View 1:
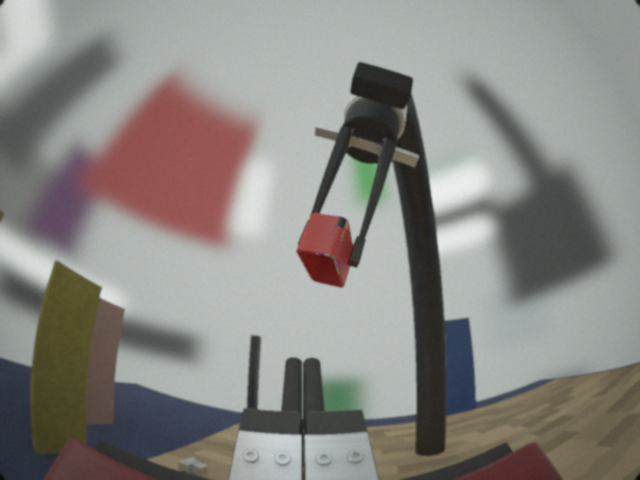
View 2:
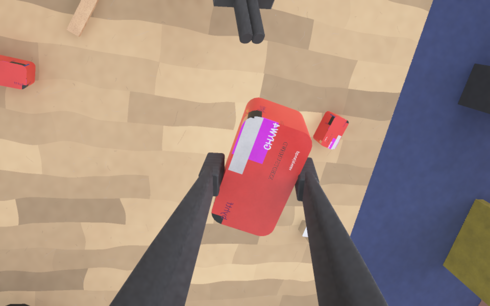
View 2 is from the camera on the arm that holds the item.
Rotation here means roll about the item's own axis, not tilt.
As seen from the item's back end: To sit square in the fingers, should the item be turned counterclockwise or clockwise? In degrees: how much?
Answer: Counterclockwise, 17°
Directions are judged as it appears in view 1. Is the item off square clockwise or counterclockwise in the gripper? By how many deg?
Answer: Counterclockwise, 17°
